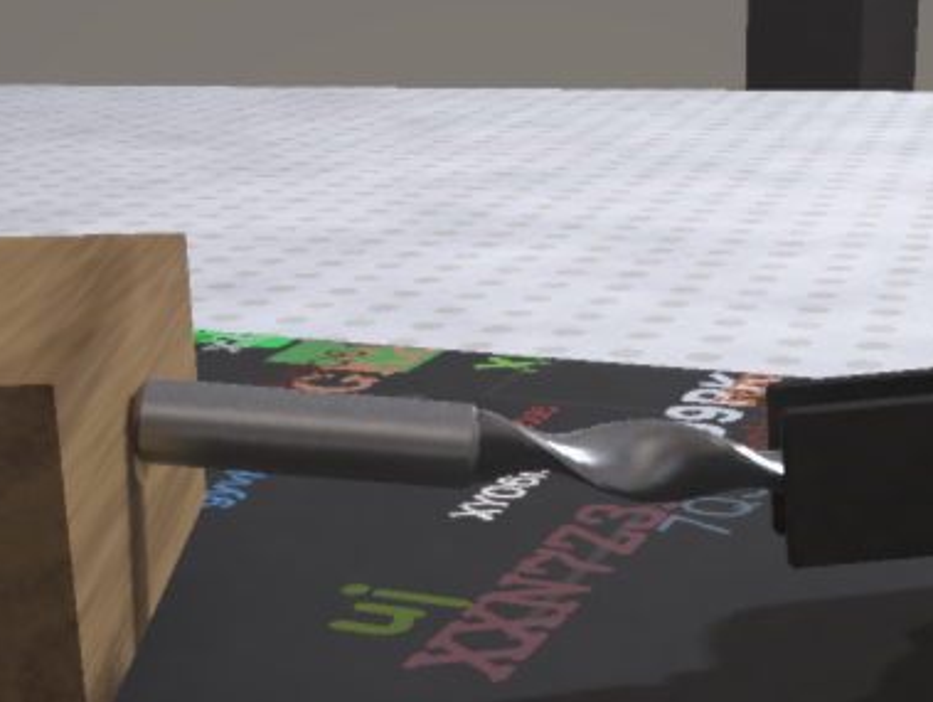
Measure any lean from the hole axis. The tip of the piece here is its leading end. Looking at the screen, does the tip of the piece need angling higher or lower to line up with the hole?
Lower

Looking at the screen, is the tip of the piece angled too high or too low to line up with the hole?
Too high

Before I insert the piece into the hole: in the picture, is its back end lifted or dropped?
Dropped

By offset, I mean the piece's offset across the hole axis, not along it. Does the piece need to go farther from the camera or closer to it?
Farther from the camera, by 5 mm.

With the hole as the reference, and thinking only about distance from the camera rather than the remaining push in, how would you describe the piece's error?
Closer to the camera than the target

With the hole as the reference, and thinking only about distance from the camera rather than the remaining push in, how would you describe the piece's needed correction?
Further from the camera

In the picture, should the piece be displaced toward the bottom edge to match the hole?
Yes

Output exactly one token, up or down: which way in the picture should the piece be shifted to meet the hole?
down

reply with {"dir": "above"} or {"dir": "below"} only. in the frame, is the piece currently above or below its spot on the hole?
{"dir": "above"}

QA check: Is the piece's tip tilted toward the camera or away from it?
The tip is tilted 2° toward the camera.

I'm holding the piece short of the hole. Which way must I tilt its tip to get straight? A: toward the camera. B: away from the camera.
B

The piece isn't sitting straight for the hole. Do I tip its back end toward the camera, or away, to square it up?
Toward
